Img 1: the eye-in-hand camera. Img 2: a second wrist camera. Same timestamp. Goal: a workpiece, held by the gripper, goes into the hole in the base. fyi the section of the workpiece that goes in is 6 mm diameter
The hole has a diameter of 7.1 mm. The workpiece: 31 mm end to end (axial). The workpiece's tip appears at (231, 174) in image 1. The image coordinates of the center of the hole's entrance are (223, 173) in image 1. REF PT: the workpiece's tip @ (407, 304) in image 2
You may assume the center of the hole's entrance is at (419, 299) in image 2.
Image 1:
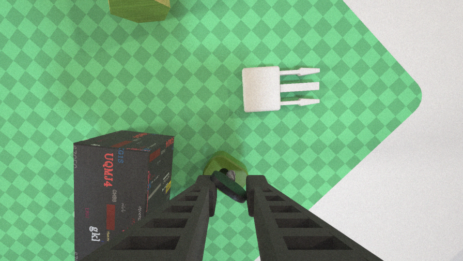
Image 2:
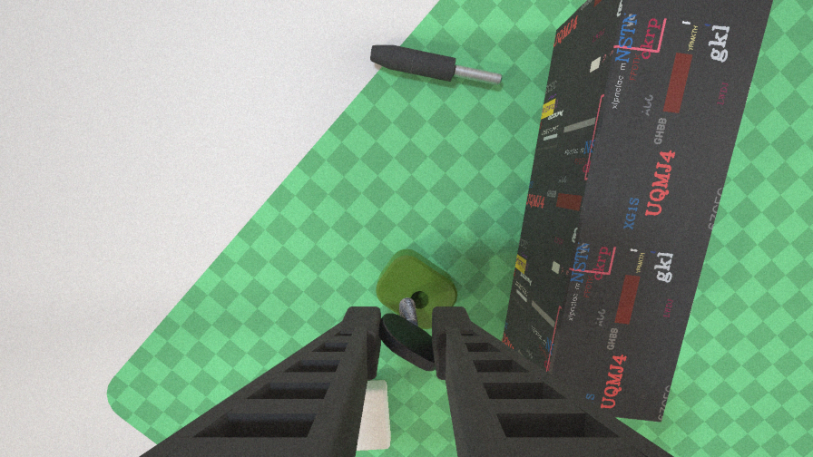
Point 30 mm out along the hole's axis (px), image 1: (221, 195)
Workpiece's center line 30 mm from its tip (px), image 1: (228, 191)
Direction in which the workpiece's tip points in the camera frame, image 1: [0.04, -0.05, 1.00]
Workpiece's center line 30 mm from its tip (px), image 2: (412, 355)
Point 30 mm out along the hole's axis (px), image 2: (423, 337)
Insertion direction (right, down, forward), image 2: [0.00, -0.15, 0.99]
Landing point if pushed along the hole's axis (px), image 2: (407, 301)
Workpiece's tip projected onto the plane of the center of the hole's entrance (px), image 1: (231, 172)
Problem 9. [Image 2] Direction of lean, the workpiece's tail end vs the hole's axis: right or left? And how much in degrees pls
Right, 2°
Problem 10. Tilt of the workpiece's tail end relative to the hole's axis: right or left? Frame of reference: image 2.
Right
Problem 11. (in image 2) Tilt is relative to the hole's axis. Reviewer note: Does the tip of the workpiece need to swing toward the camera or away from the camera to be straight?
The tip needs to swing 6° away from the camera.
